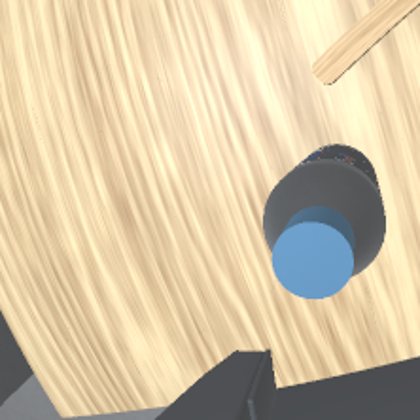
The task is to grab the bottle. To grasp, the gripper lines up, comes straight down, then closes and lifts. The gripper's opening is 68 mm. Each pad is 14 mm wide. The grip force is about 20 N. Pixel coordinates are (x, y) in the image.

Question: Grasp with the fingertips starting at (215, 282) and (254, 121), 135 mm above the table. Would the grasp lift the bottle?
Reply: No
